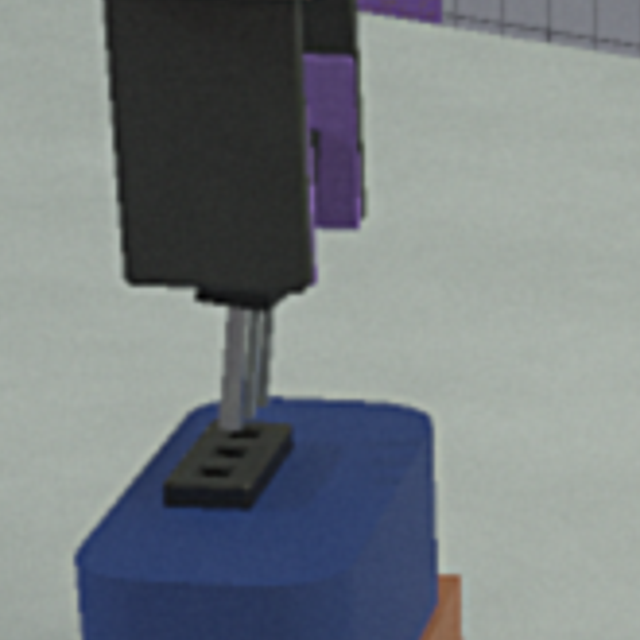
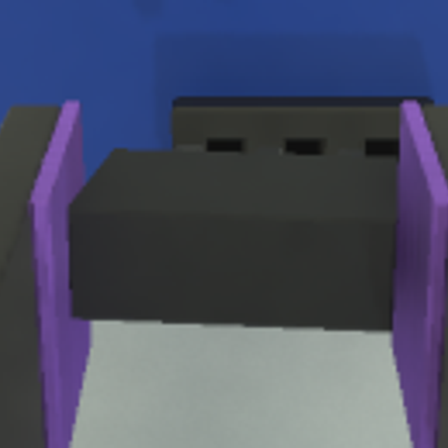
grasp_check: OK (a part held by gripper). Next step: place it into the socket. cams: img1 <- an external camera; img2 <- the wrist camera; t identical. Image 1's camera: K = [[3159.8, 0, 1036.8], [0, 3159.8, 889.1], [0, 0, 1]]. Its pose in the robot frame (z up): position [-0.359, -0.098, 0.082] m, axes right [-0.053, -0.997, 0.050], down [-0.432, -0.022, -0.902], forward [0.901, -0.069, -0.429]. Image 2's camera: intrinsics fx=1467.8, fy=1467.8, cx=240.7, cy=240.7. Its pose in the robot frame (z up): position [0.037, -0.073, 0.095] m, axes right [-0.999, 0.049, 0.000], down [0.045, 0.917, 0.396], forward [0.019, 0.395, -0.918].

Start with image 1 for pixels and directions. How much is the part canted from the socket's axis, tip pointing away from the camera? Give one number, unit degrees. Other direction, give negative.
-5
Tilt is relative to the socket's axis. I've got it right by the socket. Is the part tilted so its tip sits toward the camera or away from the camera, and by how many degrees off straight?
Tip toward the camera, 5°
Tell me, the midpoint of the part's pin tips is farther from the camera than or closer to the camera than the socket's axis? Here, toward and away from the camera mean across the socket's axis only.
Farther
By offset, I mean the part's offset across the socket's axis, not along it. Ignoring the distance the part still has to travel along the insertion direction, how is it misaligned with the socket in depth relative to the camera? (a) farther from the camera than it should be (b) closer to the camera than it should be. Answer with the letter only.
a
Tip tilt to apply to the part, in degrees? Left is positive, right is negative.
-7°
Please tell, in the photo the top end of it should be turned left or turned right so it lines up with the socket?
left
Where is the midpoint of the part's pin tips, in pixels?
(244, 415)
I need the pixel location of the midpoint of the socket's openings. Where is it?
(229, 451)
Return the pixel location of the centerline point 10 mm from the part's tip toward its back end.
(249, 338)
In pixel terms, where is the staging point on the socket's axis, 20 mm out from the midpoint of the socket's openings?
(219, 297)
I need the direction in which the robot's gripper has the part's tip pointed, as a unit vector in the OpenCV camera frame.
[-0.15, 0.93, 0.33]
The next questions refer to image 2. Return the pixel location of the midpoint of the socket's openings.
(303, 158)
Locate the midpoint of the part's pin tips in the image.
(270, 158)
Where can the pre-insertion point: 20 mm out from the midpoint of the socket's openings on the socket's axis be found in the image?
(312, 235)
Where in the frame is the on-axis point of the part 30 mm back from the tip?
(237, 249)
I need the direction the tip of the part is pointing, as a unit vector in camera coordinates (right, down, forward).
[0.11, -0.29, 0.95]
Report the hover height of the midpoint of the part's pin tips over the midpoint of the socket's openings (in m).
0.004 m
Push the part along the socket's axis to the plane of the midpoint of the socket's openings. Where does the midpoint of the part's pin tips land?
(269, 145)
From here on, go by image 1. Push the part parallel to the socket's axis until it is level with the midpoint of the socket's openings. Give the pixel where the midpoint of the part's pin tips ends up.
(245, 443)
